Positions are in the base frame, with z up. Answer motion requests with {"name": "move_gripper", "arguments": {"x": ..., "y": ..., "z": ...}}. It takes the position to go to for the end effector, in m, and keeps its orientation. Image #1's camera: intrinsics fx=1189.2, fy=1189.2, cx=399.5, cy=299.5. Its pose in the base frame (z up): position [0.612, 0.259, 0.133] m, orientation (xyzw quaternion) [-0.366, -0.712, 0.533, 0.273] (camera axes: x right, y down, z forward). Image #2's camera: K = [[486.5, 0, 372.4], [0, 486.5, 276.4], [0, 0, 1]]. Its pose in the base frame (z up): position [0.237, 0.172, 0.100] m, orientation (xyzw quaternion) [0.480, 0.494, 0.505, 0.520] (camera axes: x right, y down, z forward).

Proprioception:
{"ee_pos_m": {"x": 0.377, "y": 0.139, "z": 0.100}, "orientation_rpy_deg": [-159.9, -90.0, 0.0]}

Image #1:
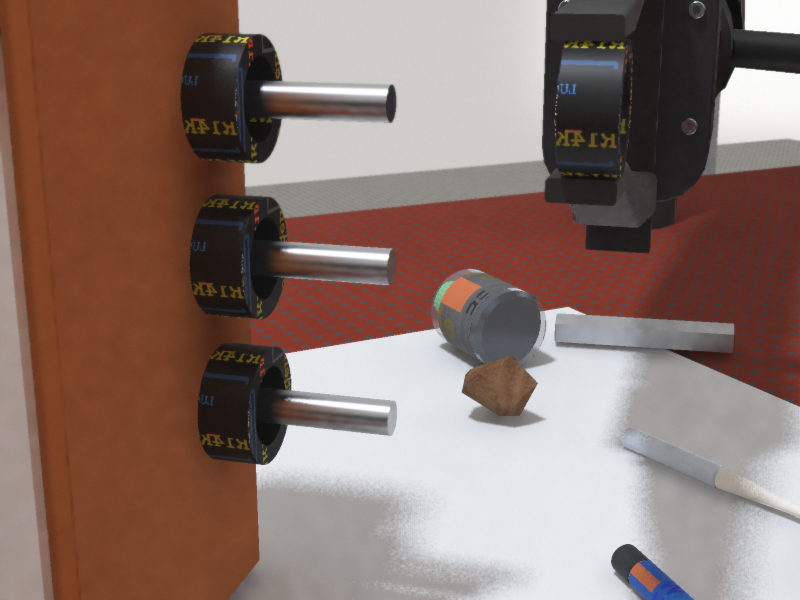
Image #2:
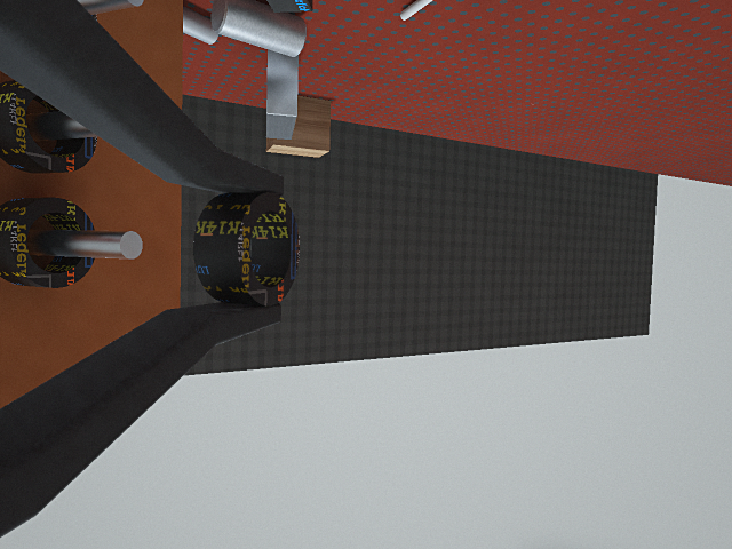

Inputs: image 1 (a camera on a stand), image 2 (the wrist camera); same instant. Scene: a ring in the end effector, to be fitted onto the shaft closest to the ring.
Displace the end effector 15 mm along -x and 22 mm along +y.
{"name": "move_gripper", "arguments": {"x": 0.362, "y": 0.161, "z": 0.100}}
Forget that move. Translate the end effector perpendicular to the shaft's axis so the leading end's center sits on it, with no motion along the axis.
{"name": "move_gripper", "arguments": {"x": 0.380, "y": 0.140, "z": 0.100}}
